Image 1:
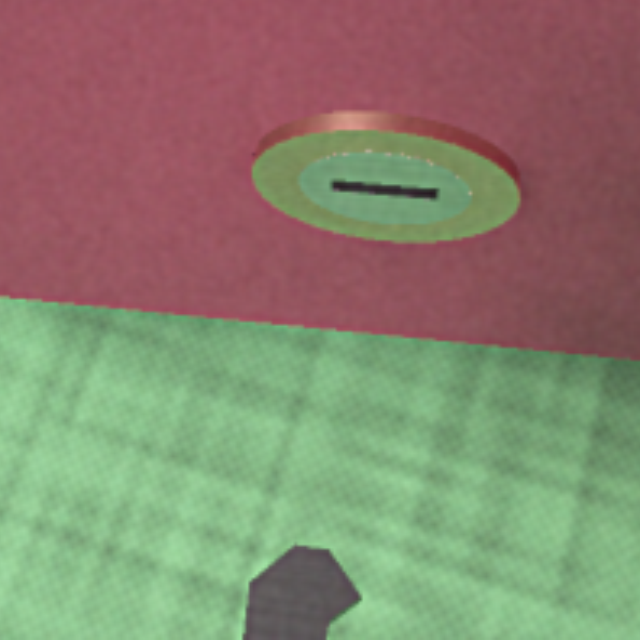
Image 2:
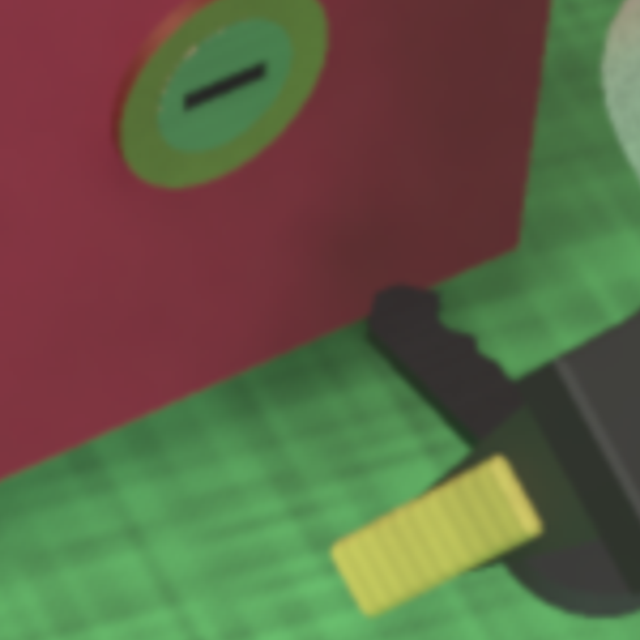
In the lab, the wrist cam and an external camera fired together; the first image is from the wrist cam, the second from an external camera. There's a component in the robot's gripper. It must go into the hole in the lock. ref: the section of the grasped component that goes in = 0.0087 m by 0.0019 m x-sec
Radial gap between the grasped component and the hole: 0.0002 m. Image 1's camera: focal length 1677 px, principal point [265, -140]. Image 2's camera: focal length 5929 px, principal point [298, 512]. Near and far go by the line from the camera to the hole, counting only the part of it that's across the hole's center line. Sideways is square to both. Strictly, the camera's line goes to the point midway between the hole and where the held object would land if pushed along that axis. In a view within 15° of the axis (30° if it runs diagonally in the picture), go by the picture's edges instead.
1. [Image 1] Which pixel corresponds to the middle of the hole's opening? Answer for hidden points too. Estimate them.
[384, 189]
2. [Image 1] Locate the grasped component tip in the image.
[311, 549]
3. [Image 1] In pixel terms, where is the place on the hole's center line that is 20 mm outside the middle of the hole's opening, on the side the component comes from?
[363, 427]
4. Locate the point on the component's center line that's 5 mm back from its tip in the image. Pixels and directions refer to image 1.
[304, 620]
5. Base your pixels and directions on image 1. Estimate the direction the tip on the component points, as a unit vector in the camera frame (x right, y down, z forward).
[0.12, -0.82, 0.56]
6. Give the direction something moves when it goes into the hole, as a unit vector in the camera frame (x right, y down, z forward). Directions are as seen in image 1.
[0.12, -0.82, 0.56]
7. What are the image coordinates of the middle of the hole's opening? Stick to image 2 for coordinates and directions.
[225, 85]
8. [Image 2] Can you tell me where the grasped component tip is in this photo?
[385, 295]
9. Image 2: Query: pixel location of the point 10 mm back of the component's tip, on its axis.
[452, 364]
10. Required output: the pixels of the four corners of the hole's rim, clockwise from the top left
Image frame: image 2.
[184, 93], [267, 59], [265, 77], [182, 112]
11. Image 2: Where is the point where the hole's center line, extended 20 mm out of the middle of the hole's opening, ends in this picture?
[353, 216]
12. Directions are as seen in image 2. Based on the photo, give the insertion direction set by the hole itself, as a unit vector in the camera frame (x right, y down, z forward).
[-0.58, -0.62, 0.53]
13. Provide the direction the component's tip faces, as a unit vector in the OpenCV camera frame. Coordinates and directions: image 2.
[-0.58, -0.62, 0.53]
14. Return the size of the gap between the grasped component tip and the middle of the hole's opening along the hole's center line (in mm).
29
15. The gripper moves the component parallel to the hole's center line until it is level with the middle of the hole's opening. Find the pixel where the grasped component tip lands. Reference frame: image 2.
[196, 100]
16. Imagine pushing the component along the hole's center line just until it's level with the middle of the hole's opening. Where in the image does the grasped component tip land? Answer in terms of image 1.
[348, 187]
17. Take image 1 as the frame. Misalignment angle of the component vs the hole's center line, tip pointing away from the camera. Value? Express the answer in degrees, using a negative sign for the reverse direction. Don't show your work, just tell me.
0
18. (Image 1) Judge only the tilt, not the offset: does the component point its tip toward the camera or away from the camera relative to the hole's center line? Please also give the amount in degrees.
0°
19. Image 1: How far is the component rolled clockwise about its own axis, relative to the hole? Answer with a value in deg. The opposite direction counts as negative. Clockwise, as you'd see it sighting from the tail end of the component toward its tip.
4
